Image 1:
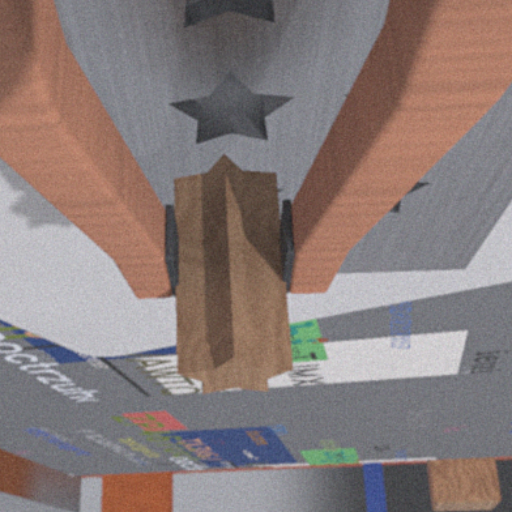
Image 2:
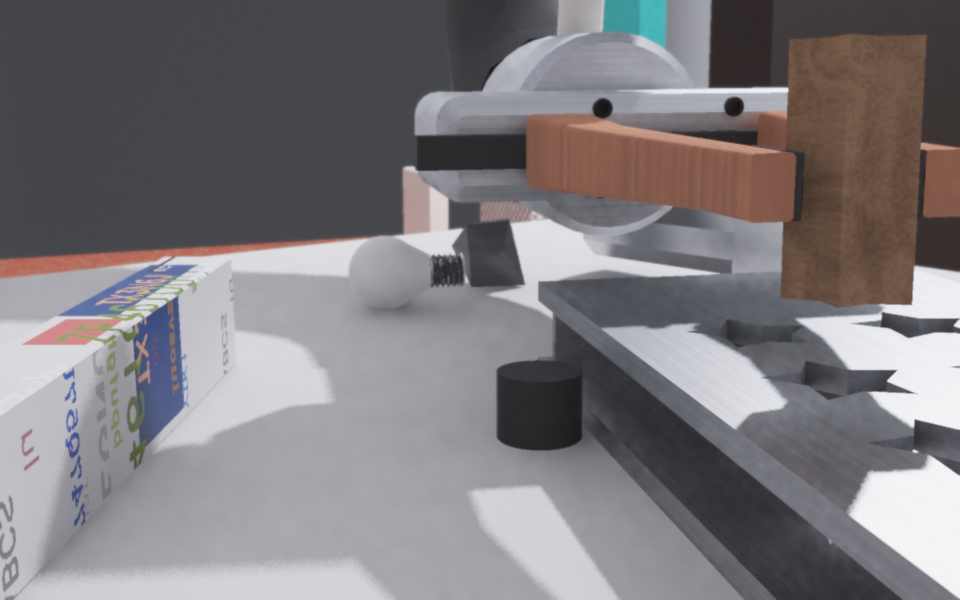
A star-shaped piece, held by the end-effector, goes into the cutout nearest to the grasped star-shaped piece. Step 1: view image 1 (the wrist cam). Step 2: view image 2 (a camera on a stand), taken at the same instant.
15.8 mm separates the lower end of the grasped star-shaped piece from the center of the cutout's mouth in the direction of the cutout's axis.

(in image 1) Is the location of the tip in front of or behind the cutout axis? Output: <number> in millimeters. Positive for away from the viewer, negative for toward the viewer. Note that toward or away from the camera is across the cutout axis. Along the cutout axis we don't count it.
4
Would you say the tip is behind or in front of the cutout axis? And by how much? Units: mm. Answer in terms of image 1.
4 mm behind
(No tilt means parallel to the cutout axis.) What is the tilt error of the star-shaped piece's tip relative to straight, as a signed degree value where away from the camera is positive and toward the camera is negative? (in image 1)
+3°
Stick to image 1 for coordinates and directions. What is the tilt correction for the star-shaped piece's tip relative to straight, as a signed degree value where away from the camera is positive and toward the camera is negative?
-3°
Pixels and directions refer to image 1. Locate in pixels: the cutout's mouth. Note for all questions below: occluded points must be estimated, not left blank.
(231, 112)
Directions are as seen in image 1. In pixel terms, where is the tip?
(225, 184)
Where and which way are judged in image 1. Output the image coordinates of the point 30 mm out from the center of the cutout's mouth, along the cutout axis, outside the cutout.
(235, 234)
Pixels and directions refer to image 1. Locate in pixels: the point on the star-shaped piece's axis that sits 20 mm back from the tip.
(229, 265)
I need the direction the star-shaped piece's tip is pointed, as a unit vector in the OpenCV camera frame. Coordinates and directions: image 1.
[-0.01, -0.90, 0.43]
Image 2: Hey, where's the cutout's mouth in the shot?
(841, 379)
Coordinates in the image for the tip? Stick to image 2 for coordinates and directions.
(848, 299)
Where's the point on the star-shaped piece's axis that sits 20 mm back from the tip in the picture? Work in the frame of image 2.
(853, 183)
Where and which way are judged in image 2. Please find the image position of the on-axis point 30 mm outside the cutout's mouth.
(850, 214)
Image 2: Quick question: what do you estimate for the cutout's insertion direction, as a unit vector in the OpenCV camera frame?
[0.01, 0.98, 0.19]
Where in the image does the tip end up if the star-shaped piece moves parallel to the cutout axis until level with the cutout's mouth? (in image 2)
(843, 386)
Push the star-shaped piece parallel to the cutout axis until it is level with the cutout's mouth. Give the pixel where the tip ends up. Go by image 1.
(223, 124)
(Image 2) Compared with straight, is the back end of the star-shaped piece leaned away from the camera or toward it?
Away from the camera
